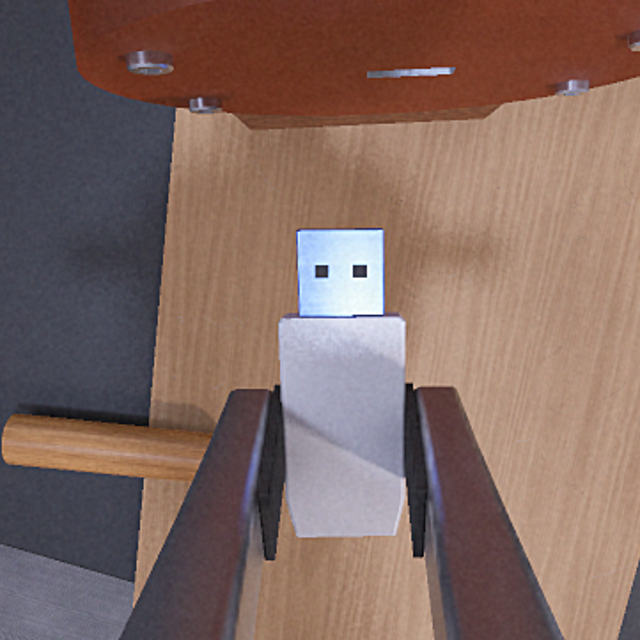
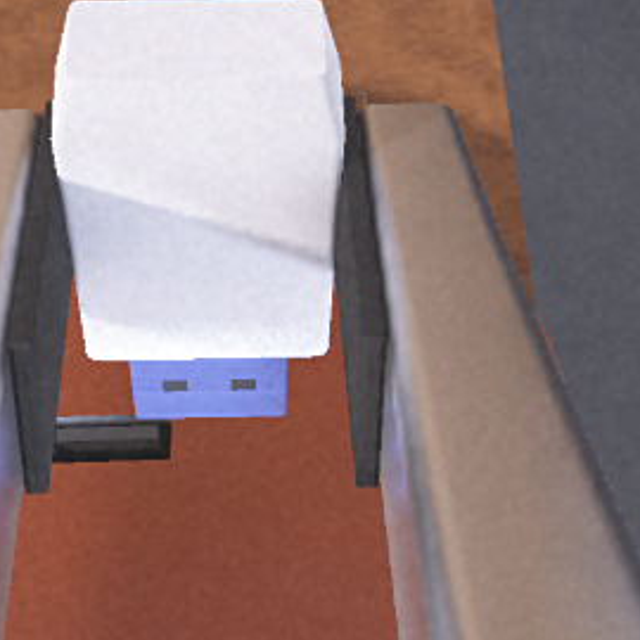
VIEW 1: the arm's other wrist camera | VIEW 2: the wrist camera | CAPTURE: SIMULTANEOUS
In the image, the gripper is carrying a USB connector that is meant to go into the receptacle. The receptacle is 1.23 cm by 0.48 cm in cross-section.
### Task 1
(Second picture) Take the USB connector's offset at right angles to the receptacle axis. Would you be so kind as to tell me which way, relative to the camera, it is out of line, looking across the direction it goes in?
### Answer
Toward the camera
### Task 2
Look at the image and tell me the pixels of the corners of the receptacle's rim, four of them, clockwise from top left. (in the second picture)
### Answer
(41, 417), (171, 413), (171, 459), (39, 464)
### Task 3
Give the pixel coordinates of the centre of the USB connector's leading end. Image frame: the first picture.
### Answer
(340, 228)
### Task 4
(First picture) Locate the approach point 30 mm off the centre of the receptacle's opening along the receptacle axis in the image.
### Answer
(417, 288)
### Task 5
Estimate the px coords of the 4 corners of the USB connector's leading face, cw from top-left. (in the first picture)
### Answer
(295, 229), (298, 229), (382, 228), (384, 228)
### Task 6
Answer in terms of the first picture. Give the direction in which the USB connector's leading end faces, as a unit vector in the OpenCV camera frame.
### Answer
[-0.01, -0.97, -0.25]
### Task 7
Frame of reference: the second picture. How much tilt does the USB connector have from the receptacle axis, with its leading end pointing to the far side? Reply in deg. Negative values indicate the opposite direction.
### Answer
1
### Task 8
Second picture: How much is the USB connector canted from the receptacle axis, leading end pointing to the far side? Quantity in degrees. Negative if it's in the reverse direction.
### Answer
1
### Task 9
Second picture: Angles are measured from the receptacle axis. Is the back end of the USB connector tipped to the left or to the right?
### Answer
right
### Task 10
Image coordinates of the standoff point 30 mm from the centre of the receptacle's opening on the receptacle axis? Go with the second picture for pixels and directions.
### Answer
(64, 268)
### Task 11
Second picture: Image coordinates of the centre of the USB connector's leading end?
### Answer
(210, 393)
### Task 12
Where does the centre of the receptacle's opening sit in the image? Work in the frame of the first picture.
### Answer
(410, 72)
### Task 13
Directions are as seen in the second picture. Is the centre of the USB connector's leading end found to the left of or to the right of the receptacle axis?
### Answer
Right
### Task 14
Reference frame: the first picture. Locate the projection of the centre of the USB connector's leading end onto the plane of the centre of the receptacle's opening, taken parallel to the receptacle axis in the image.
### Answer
(331, 67)
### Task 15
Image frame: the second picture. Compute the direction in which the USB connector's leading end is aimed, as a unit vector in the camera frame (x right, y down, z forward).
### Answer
[-0.01, 0.58, 0.82]
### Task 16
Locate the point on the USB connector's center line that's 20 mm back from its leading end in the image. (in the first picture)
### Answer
(343, 370)
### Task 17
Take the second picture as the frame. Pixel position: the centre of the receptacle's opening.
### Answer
(105, 438)
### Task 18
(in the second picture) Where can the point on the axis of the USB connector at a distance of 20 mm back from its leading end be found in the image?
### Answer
(205, 262)
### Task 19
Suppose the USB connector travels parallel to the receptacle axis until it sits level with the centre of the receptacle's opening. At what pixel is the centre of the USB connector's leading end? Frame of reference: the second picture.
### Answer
(223, 499)
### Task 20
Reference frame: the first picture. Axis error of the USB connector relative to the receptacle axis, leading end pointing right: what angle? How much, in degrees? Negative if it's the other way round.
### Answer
2
